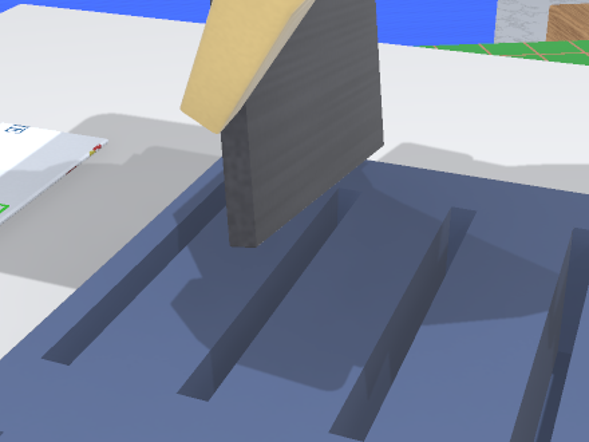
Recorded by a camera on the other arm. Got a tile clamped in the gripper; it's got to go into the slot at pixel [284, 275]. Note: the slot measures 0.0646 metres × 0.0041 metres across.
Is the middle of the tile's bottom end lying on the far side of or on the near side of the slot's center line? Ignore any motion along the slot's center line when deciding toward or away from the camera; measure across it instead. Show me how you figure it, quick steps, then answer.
Bottom at (319, 188), slot at (284, 275)
Gap along the axis ≈ 8.7 mm
Pushed straight in, it lands at (317, 240)
Its miss has a component of 36.4 px to the far side
Scale that way ≈ 3.19 px/mm
Offset = 36.4 / 3.19 = 11.4 mm
Answer: far side

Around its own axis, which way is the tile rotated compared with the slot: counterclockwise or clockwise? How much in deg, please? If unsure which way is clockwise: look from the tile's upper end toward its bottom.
1° counterclockwise

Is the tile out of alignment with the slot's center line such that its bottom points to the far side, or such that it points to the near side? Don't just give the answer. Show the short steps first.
If it were straight, the tile would be seen about 66° from end-on
It's seen about 77° from end-on
Its upper end leans 77 - 66 = 11° to the far side, so its bottom points to the near side
Answer: near side

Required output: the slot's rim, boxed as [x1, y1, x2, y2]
[176, 187, 362, 401]

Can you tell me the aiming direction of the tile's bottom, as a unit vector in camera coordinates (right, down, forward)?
[0.09, 0.98, 0.15]

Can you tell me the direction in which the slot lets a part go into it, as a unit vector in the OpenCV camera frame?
[0.01, 0.93, 0.36]
